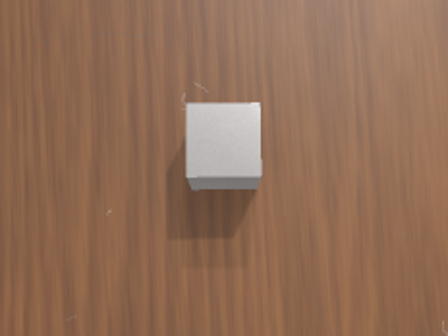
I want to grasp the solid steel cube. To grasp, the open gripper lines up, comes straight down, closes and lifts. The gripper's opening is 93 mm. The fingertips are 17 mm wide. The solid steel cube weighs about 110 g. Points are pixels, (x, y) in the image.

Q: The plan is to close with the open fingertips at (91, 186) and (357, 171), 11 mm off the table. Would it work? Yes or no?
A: Yes
